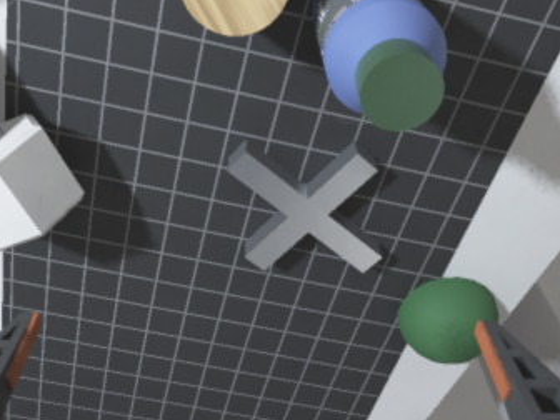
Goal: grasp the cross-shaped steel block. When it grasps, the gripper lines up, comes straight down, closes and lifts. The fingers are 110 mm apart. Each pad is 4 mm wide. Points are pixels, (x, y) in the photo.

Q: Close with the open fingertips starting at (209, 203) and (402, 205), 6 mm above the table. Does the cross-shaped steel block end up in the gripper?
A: Yes
